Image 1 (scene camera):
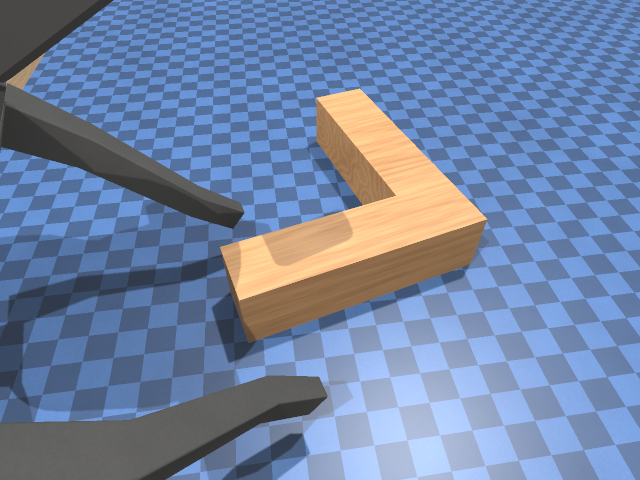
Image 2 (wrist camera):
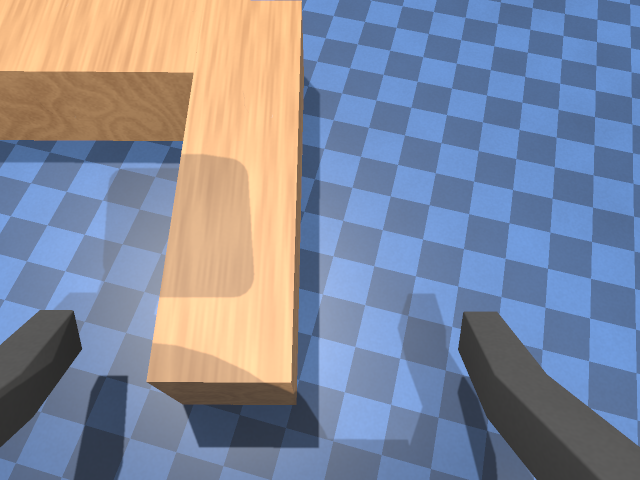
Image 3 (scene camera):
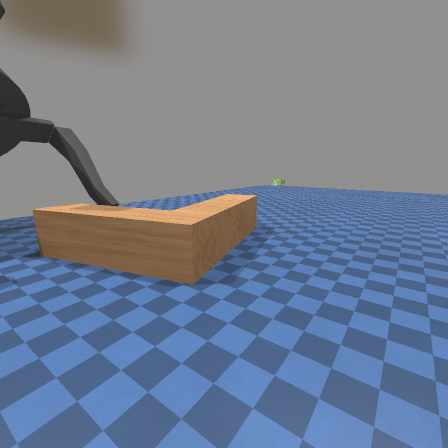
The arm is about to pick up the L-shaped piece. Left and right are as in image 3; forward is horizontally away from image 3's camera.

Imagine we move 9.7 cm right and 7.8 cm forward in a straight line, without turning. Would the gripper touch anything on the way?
Yes.
